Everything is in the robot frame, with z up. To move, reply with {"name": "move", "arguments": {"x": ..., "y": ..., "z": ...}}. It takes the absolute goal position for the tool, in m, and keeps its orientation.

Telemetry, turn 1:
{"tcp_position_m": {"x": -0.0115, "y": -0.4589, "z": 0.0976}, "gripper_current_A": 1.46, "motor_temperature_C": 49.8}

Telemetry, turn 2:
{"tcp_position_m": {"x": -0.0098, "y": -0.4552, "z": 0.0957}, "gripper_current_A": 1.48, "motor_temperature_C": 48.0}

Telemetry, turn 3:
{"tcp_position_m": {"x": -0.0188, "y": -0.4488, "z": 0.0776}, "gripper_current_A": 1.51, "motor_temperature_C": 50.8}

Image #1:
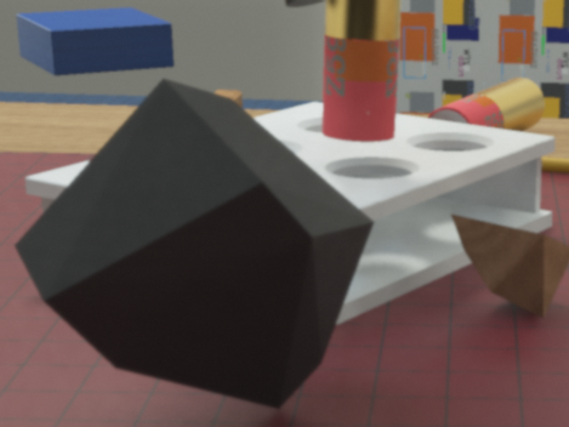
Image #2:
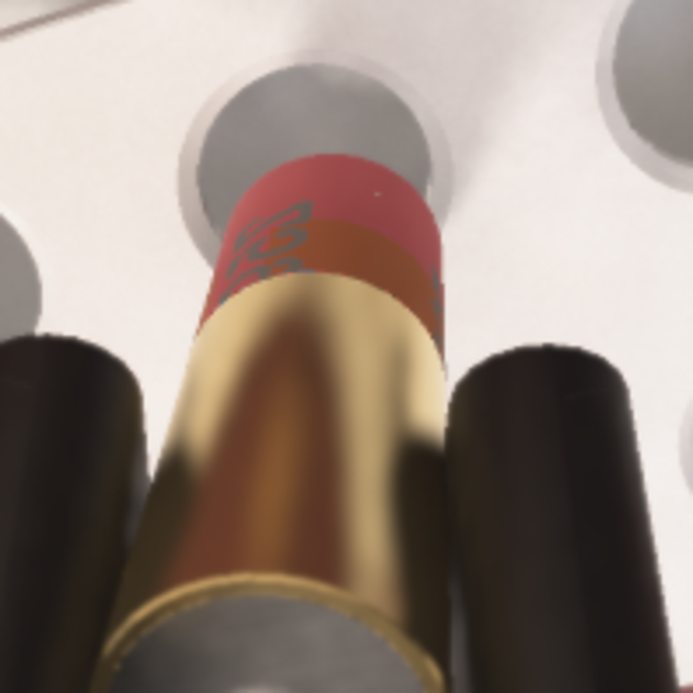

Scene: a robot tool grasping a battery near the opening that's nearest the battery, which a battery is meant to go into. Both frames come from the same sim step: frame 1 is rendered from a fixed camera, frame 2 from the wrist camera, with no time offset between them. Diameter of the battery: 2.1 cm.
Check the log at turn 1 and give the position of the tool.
{"x": -0.0115, "y": -0.4589, "z": 0.0976}

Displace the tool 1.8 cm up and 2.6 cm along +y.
{"name": "move", "arguments": {"x": -0.0188, "y": -0.4228, "z": 0.0956}}
